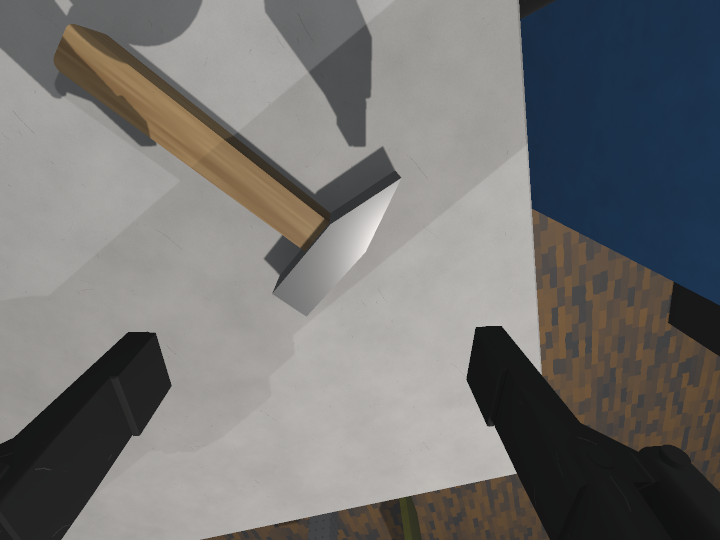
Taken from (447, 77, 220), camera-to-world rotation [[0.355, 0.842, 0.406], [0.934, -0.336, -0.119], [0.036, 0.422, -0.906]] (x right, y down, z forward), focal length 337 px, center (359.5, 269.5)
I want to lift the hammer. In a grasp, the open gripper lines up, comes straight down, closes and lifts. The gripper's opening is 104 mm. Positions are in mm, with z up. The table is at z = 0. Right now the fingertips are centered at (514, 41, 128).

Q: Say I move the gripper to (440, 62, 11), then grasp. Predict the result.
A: A finger hits the hammer on the way in.

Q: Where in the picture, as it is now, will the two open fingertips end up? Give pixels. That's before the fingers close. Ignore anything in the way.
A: (223, 110) and (410, 111)

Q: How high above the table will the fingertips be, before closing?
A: 11 mm

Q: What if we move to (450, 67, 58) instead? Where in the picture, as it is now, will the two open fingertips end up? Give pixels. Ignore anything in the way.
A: (208, 128) and (443, 129)

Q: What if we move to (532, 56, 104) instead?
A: (250, 341) and (495, 337)

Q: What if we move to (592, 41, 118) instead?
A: (275, 469) and (499, 462)

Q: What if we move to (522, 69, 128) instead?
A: (251, 351) and (554, 345)

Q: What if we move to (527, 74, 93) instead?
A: (288, 304) and (523, 301)

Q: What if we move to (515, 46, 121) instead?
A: (189, 342) and (478, 337)
